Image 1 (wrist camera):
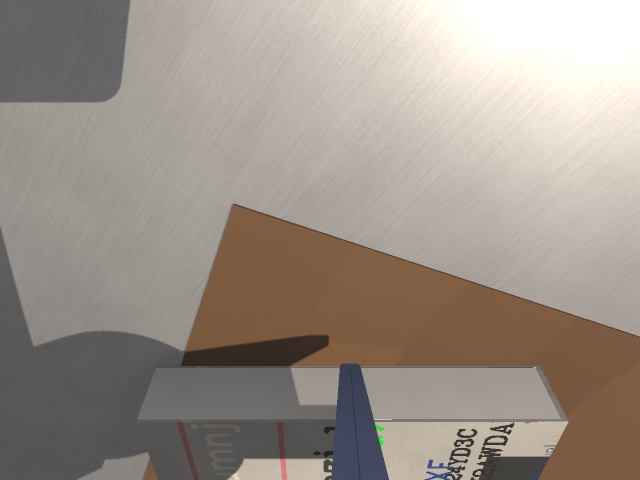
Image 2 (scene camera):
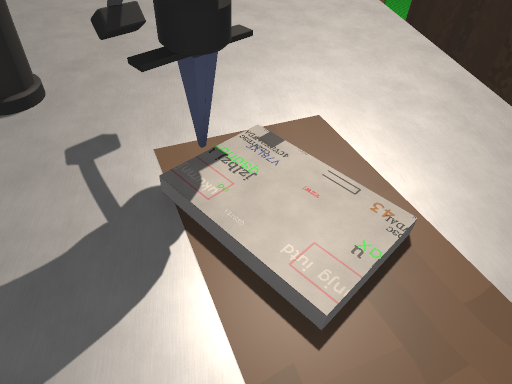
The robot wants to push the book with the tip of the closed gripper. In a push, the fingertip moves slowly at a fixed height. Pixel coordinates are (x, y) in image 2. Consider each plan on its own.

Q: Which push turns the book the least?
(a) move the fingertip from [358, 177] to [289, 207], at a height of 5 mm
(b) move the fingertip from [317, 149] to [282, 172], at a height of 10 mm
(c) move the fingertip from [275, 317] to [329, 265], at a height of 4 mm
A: (a)

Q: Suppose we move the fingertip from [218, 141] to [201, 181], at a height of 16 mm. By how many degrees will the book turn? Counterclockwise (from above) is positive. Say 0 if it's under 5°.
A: 19

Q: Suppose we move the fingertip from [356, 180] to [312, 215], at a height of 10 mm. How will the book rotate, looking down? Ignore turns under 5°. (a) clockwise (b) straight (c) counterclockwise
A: a

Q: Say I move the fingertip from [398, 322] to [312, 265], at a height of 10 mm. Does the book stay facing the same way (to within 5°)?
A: No

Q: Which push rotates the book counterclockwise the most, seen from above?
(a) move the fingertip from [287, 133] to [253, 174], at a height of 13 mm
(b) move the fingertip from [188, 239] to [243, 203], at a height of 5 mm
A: (a)

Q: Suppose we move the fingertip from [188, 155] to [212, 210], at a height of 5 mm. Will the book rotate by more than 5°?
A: Yes.

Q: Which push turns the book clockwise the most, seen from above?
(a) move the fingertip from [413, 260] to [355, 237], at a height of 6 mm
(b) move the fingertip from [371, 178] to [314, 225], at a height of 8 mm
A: (b)
